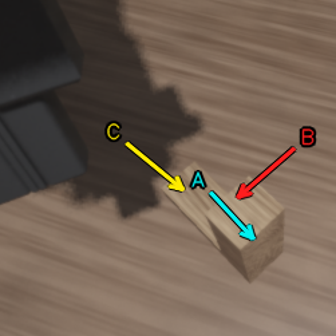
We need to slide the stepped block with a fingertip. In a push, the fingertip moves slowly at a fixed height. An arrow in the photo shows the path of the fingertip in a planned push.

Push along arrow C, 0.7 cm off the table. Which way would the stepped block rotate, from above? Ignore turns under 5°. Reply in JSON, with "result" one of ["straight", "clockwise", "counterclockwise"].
{"result": "straight"}
